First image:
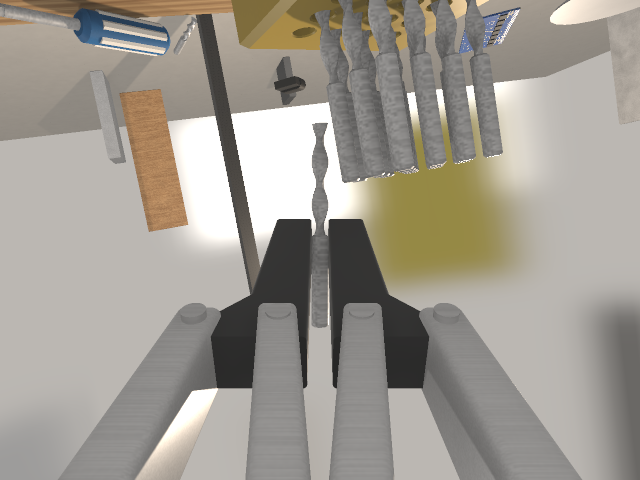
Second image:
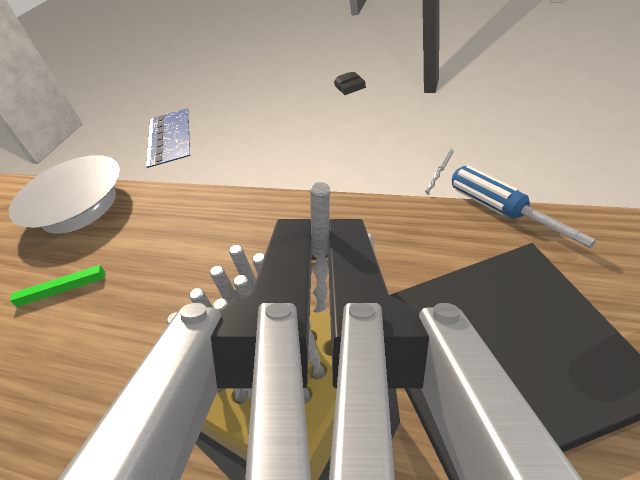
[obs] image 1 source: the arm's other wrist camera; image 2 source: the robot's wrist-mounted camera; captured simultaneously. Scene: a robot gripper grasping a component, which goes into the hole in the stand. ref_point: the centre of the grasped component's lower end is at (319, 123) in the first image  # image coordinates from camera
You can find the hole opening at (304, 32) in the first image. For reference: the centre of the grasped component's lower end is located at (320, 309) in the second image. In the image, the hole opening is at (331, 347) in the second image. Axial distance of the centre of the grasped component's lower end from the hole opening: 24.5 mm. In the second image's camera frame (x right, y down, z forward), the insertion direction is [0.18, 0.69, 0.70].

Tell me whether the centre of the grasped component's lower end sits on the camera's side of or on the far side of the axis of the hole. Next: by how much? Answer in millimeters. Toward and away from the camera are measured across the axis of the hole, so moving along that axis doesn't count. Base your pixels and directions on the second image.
0 mm
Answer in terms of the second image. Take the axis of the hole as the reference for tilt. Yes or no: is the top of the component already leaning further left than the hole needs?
no
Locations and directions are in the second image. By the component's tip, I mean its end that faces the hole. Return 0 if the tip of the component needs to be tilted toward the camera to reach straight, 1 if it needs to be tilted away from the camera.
0
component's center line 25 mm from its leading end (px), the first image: (319, 214)
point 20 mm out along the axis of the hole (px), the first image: (317, 107)
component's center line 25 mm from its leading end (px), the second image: (320, 264)
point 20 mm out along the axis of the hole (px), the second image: (322, 316)
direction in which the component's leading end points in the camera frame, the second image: [0.00, 0.64, 0.77]
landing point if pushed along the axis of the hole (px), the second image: (331, 347)
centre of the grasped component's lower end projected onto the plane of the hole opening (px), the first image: (304, 32)
